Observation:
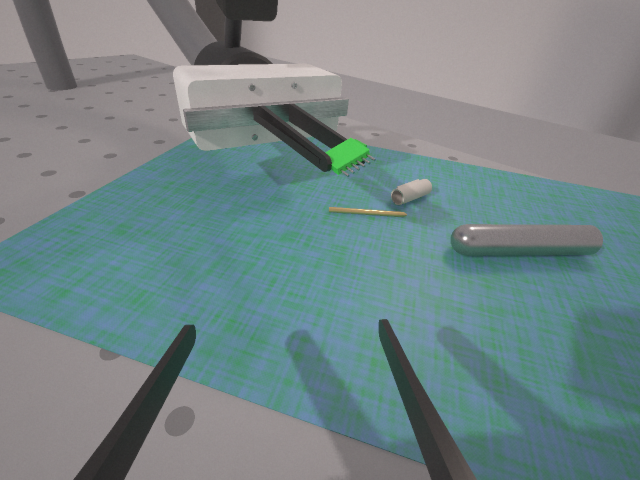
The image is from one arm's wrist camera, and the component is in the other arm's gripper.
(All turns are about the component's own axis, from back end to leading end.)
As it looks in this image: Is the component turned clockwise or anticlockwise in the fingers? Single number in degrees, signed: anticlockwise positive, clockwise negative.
21
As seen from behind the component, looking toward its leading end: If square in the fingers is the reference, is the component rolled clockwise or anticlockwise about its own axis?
Clockwise
